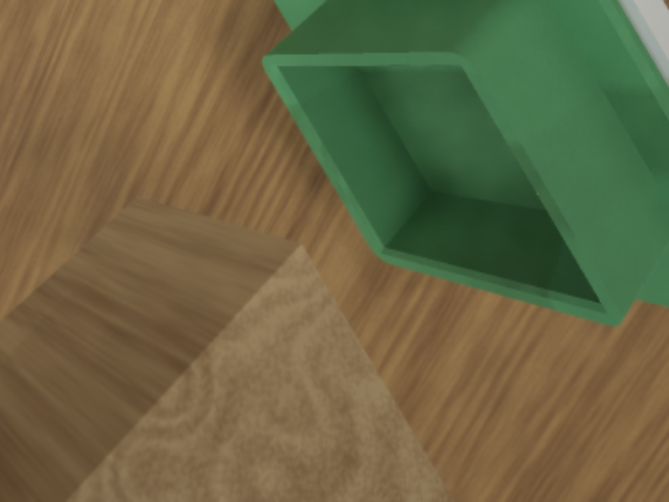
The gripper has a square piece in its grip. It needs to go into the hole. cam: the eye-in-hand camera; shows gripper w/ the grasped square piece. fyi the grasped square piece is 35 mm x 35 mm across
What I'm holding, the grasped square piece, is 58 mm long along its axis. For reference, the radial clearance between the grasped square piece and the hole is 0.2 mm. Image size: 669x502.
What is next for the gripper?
It's lined up and straight, so slide it straight in.

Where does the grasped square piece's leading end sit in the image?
(276,333)

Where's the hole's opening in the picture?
(415,172)

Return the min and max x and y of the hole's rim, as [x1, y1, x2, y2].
[274, 68, 599, 307]

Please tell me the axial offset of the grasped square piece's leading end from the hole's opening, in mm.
32.5 mm

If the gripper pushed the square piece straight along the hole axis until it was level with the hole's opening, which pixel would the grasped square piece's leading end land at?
(415,172)

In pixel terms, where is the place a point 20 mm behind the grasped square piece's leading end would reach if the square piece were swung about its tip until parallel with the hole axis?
(168,457)

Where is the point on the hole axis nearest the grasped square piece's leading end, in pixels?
(275,332)
